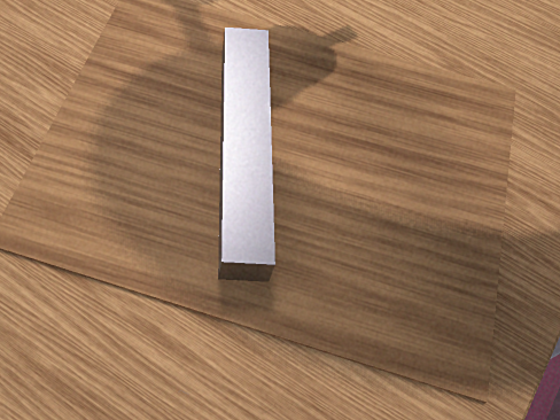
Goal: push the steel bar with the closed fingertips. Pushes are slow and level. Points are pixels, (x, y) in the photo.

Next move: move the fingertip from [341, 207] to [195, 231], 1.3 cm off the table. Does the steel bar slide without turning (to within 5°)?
No.
